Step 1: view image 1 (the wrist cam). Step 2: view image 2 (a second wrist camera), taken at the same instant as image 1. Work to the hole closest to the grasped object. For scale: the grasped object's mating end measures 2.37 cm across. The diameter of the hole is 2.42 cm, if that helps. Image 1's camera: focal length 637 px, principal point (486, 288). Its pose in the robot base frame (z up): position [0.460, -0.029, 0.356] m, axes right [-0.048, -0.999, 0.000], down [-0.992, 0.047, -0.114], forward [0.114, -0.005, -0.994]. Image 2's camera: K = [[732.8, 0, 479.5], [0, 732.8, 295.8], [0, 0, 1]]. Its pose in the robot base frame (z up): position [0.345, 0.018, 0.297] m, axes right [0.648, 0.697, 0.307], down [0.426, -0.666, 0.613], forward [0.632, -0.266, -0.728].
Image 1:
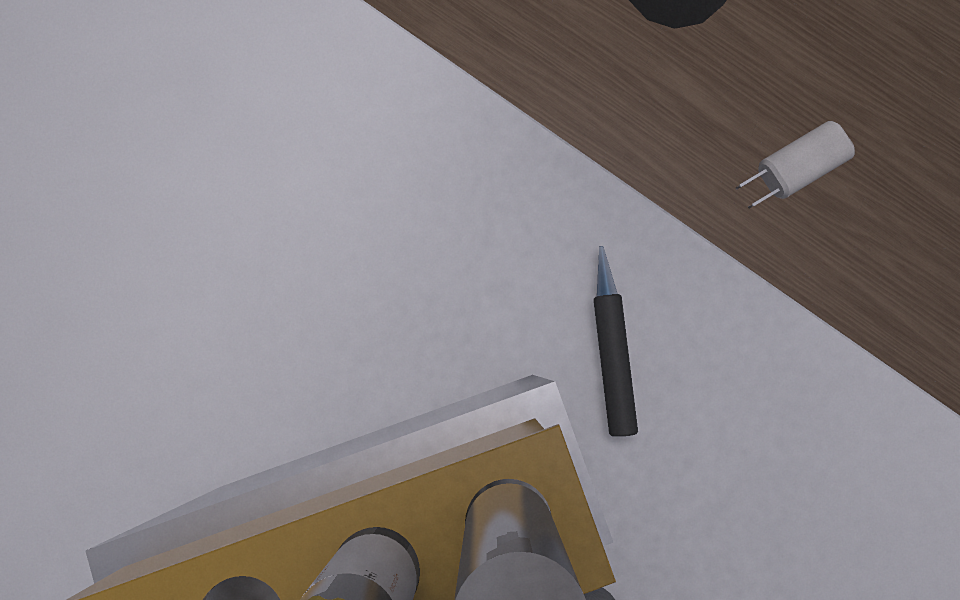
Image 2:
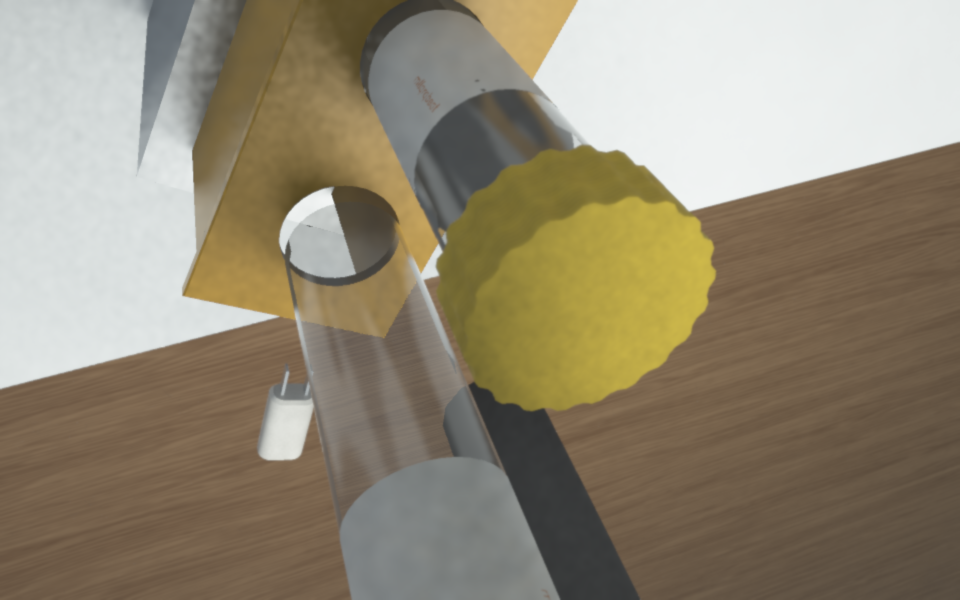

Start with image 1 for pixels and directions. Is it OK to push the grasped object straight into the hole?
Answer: Yes. It's lined up and straight, so slide it straight in.
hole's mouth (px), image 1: (508, 523)
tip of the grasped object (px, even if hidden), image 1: (509, 528)
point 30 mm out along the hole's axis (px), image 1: (513, 557)
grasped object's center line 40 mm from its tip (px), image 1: (515, 578)
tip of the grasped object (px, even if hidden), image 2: (345, 251)
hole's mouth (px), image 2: (341, 238)
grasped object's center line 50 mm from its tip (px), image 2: (405, 443)
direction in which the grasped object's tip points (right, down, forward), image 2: [-0.31, -0.61, 0.73]
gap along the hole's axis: 0.5 cm
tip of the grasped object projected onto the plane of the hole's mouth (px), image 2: (341, 238)
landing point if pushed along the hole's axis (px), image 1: (508, 523)
